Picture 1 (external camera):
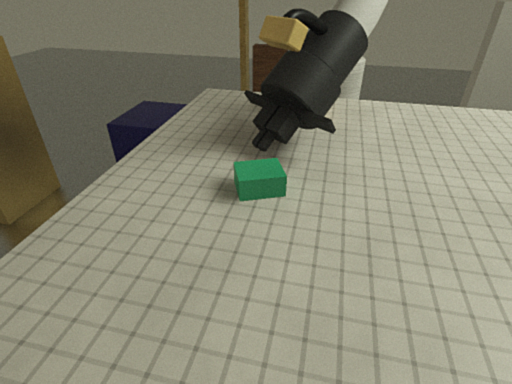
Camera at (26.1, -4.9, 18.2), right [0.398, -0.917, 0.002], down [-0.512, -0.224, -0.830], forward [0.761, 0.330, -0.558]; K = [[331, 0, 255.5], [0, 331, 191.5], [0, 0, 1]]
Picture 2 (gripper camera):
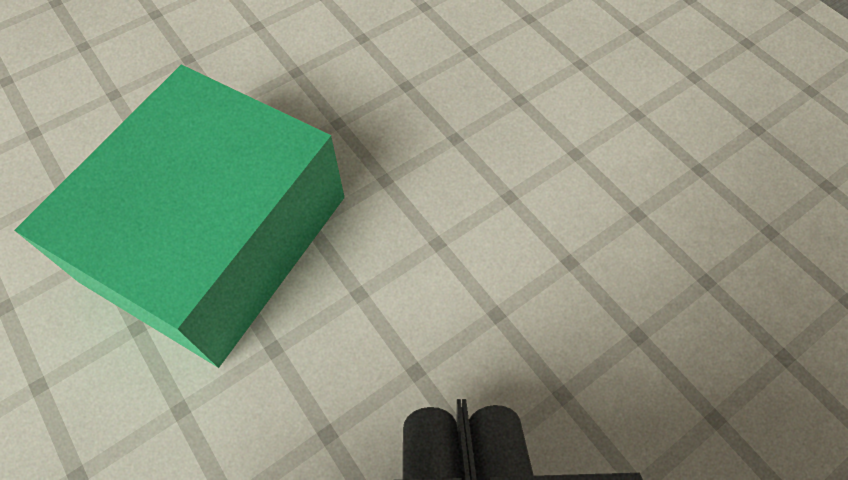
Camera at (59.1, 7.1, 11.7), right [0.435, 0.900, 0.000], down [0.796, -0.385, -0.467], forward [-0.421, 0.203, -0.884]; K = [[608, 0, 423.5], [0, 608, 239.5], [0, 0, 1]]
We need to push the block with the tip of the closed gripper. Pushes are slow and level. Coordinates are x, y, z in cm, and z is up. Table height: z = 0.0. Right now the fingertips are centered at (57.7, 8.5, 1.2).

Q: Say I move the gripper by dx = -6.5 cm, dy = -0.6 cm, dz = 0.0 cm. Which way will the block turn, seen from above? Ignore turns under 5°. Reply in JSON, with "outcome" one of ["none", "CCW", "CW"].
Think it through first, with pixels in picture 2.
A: The push goes from (461, 431) to (292, 157).
In picture 2, it goes mostly up.
The center of mass is at (199, 211).
The push's line passes right of the center of mass.
Pushing up, right of the center of mass, turns it counterclockwise.
Answer: {"outcome": "CCW"}
